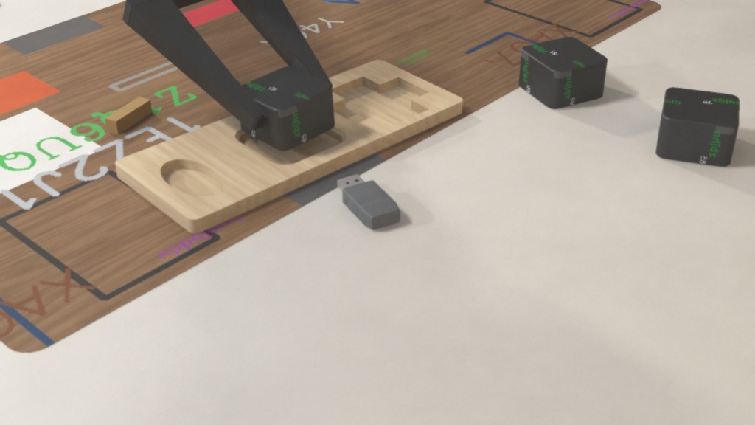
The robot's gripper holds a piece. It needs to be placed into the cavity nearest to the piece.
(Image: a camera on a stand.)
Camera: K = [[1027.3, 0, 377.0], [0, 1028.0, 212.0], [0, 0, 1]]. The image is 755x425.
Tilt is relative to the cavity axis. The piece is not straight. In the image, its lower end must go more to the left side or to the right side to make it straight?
left

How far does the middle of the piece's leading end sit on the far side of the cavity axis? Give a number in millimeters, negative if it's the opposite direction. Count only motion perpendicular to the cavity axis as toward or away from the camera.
1.9

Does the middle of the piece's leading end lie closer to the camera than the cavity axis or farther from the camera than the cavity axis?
Farther

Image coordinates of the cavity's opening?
[290, 135]

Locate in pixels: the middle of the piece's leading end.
[288, 127]

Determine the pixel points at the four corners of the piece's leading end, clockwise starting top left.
[239, 129], [292, 104], [337, 126], [283, 152]

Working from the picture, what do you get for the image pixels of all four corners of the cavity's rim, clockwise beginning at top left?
[232, 134], [297, 108], [349, 137], [283, 166]

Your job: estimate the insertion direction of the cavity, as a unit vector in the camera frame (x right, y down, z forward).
[0.00, 0.83, 0.55]

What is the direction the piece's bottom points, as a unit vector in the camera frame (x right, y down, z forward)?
[0.04, 0.83, 0.55]

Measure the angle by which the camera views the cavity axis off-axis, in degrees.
61

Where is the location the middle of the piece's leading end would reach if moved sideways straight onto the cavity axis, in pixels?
[290, 129]

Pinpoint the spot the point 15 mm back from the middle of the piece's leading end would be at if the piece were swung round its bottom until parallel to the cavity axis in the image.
[286, 103]

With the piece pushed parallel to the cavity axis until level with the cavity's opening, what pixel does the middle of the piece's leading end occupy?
[288, 134]
